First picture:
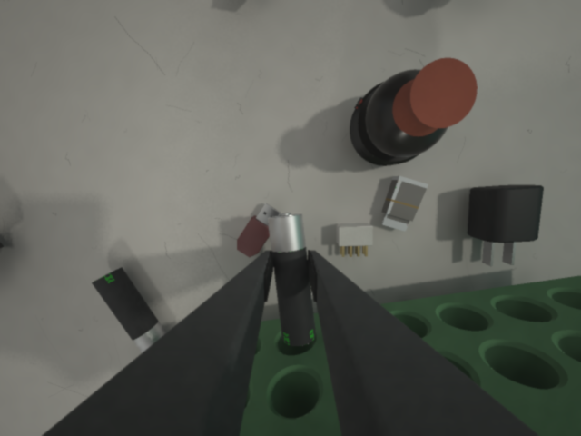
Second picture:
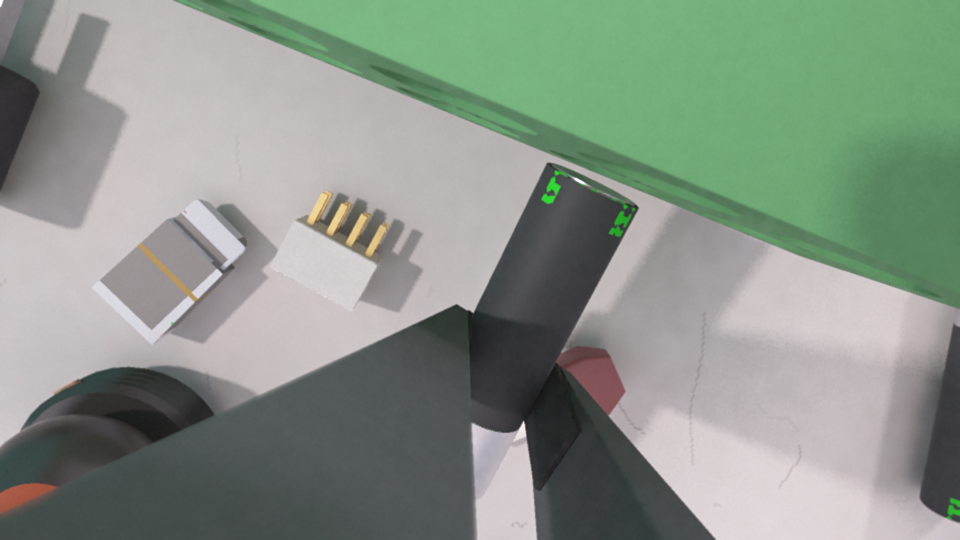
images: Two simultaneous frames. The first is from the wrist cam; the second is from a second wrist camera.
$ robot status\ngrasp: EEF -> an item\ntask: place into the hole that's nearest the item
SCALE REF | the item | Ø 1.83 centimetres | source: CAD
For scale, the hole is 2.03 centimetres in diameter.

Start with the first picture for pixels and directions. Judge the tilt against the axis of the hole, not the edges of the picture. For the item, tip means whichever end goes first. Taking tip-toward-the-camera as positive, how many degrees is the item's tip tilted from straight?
5 degrees
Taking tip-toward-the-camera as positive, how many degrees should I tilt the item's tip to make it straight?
-5 degrees
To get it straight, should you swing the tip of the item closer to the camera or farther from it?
farther
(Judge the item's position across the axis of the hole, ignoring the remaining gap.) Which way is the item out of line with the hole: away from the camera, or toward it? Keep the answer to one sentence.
It is out of line toward the camera.
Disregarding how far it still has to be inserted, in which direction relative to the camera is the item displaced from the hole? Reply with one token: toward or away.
toward
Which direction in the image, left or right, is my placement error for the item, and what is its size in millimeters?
Right, 2.2 mm
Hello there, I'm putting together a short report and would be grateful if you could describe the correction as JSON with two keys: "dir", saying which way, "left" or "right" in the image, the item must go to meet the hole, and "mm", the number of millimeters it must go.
{"dir": "left", "mm": 2.2}
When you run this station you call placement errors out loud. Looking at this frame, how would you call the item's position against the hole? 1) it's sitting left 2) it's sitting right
2
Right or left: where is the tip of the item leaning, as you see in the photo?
left
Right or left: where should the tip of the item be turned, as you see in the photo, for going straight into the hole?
right
